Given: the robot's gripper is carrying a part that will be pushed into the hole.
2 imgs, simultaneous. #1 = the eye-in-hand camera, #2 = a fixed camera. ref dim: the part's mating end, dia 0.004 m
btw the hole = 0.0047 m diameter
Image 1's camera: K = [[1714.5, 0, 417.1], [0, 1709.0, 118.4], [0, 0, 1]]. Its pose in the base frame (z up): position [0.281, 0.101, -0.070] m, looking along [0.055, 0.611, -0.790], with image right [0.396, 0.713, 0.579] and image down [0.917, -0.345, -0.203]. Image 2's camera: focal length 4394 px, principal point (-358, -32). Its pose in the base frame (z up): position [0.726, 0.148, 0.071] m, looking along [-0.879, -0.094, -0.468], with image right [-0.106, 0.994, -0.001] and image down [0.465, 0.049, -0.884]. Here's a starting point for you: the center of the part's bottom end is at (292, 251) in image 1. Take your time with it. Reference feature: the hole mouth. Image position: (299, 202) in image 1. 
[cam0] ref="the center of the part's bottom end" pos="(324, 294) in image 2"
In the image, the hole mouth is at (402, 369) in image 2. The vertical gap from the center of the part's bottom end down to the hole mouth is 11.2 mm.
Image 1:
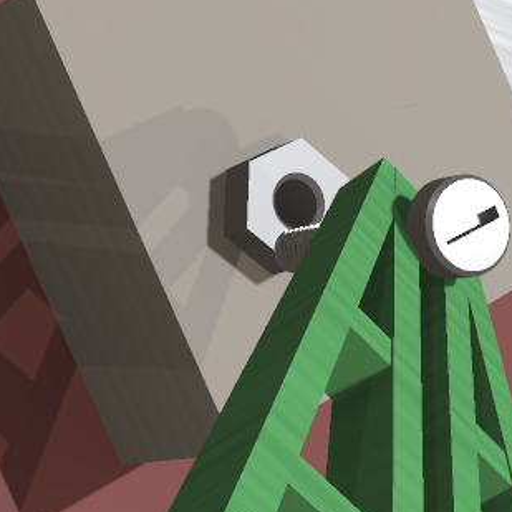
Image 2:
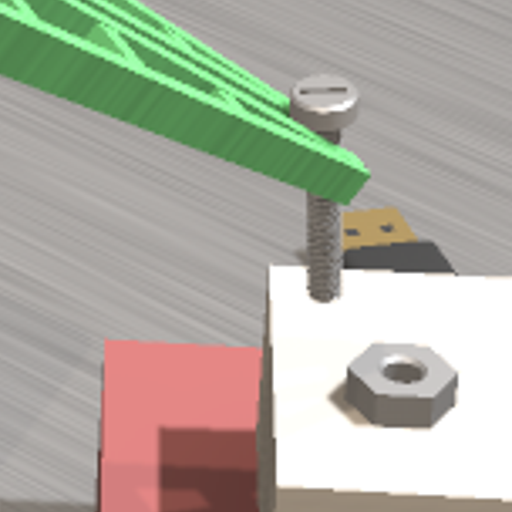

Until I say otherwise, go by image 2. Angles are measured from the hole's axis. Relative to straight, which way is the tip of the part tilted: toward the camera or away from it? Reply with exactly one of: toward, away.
away

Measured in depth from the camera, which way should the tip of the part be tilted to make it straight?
Toward the camera

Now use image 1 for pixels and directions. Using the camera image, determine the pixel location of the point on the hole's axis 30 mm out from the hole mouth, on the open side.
(492, 142)

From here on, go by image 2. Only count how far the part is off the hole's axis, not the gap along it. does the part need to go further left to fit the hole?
no

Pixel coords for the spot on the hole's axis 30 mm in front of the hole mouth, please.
(424, 144)

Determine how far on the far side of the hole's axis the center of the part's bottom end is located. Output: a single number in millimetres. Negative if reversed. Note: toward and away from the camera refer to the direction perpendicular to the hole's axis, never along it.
-3.4

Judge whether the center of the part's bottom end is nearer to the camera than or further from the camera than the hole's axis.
nearer

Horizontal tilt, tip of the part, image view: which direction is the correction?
Left

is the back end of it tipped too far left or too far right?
left

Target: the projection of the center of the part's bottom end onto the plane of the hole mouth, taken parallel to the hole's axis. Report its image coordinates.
(317, 376)

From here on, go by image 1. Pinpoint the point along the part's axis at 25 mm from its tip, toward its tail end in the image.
(454, 227)

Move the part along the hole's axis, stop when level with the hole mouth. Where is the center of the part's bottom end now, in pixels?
(229, 268)

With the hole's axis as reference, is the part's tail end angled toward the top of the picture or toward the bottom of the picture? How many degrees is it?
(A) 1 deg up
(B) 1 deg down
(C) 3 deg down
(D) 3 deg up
C

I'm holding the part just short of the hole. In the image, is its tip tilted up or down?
Up
